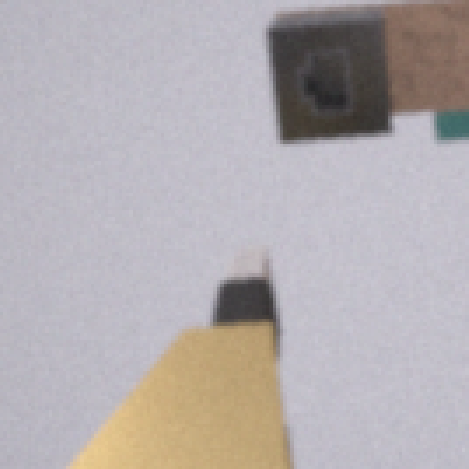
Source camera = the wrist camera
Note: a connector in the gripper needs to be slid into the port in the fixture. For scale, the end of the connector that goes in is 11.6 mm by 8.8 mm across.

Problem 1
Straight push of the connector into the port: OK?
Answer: No. Swing the connector's back end 6° left and 9° towards the camera, pivoting on its tip. Move the connector 4.0 mm right and 43.1 mm towards the camera. Then slide it straight in.
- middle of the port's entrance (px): (330, 82)
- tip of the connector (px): (255, 268)
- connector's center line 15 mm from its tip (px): (249, 309)
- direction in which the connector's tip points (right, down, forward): [-0.05, -0.52, 0.85]
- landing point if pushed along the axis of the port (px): (258, 256)
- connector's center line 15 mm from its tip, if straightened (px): (245, 298)
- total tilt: 10°
